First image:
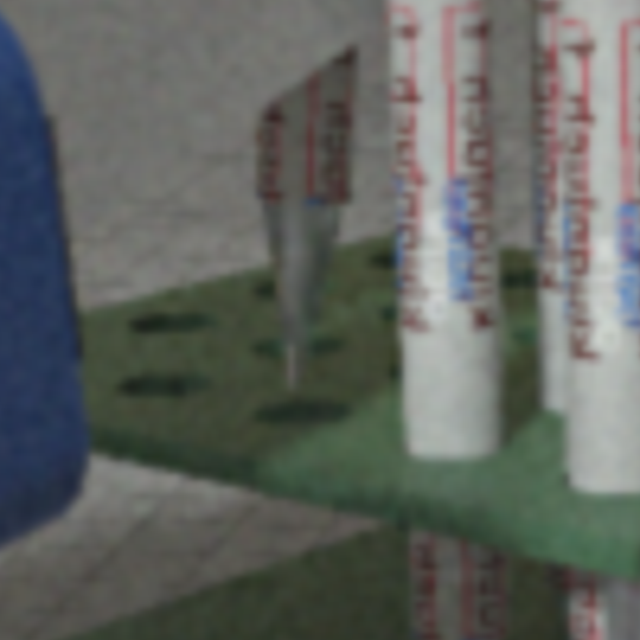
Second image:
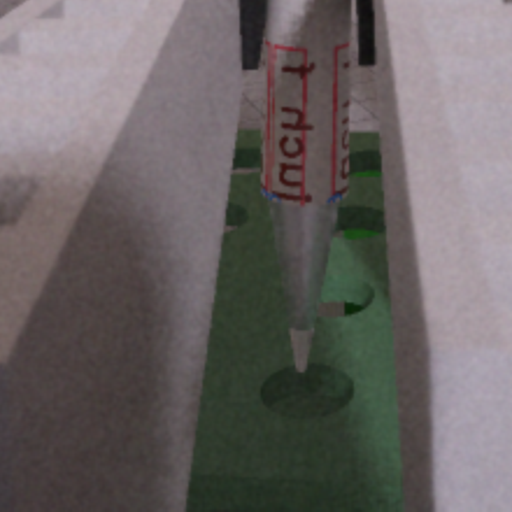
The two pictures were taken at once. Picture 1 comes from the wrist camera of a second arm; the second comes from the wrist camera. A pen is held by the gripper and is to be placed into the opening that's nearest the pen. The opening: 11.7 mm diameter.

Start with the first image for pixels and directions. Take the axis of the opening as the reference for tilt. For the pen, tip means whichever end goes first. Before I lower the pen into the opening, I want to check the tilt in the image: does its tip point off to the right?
No

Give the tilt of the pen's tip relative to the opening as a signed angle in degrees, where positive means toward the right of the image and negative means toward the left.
-5°

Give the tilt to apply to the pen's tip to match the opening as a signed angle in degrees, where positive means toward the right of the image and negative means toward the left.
+5°

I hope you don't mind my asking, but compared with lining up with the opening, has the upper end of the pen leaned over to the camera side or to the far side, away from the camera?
Far side

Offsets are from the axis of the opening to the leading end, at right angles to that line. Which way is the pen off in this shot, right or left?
It's off to the left.

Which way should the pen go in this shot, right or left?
It should go right.

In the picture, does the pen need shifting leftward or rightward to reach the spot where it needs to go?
It needs shifting rightward.
